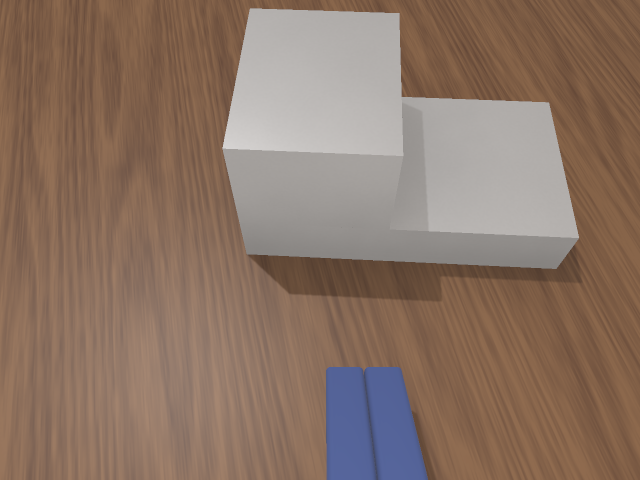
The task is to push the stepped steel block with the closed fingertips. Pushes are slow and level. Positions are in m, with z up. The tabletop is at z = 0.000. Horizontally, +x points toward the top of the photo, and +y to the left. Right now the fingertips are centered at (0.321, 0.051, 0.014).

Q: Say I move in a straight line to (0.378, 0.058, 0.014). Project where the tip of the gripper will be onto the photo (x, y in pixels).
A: (331, 195)

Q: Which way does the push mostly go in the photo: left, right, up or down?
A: up

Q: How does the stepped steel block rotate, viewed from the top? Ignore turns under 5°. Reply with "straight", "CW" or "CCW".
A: CW
